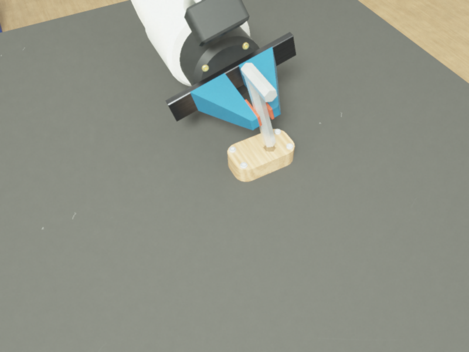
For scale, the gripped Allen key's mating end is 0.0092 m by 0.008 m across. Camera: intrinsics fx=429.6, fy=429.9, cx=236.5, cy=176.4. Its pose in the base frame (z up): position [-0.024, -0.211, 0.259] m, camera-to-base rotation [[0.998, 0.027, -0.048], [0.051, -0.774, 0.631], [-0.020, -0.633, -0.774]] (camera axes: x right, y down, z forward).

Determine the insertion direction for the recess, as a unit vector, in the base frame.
[0.00, 0.00, -1.00]

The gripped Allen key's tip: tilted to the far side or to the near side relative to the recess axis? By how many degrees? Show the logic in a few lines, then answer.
If it were straight, the gripped Allen key would be seen about 44° from end-on
It's seen about 38° from end-on
Its top leans 44 - 38 = 6° to the near side, so its tip points to the far side
Answer: 6° to the far side

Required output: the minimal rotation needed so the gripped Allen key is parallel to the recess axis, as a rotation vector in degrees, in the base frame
[-6, 12, 0]

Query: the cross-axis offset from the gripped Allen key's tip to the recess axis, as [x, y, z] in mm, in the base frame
[-0.1, -0.1, 0.0]

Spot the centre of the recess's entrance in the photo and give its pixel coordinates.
(269, 146)

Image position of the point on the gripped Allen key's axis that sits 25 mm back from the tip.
(264, 122)

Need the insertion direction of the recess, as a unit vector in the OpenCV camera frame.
[0.02, 0.63, 0.77]

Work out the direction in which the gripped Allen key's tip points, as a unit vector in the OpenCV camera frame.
[0.23, 0.54, 0.81]

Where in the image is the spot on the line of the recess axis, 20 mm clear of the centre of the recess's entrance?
(270, 128)

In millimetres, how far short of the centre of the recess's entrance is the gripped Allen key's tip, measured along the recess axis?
4.1 mm

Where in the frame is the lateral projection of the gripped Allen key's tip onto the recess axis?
(269, 143)

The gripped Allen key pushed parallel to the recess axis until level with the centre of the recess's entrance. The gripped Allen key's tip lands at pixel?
(269, 146)
